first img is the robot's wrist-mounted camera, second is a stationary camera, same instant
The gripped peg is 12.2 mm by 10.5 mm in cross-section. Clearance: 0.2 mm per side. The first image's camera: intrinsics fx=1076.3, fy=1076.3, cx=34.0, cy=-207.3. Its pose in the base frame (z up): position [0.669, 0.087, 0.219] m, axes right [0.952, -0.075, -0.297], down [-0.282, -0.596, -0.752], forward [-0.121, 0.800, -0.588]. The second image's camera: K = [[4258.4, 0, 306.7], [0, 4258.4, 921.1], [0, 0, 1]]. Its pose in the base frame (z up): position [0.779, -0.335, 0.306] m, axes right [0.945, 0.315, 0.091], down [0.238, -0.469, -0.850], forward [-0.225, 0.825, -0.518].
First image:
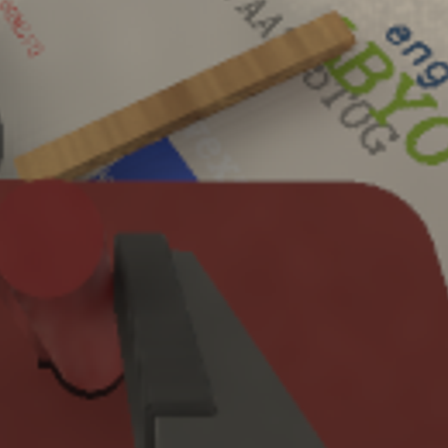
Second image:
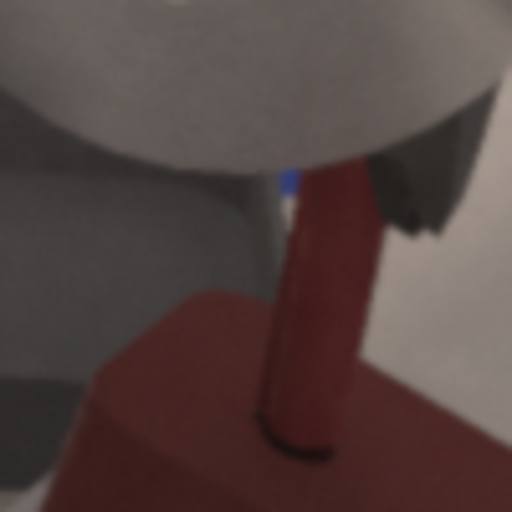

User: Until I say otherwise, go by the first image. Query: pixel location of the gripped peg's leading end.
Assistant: [90, 347]

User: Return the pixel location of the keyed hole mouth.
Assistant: [88, 358]

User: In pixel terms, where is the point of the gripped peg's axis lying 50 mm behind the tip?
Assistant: [58, 266]

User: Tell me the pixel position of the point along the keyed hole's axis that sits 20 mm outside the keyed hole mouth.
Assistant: [93, 286]

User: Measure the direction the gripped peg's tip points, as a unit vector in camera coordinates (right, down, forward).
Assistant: [0.11, 0.58, 0.81]

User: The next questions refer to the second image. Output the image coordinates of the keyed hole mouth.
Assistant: [297, 438]

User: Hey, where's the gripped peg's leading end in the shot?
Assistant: [306, 420]

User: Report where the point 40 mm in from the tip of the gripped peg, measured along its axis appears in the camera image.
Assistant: [352, 191]

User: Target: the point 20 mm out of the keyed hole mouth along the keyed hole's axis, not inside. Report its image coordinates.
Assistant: [352, 316]

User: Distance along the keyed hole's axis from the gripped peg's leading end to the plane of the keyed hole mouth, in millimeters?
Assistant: 3 mm

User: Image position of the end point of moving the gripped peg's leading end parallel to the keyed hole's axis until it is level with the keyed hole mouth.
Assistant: [298, 439]

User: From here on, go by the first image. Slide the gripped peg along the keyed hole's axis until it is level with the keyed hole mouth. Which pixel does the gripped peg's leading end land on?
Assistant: [89, 357]

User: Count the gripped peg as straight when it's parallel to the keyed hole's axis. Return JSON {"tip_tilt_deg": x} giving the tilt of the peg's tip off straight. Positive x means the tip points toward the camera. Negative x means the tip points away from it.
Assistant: {"tip_tilt_deg": -16.7}

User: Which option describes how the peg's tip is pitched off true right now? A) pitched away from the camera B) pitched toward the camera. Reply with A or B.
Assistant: A

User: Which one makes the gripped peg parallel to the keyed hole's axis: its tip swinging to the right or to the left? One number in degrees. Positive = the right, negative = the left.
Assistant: -4.3

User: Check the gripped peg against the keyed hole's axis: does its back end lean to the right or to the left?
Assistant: left
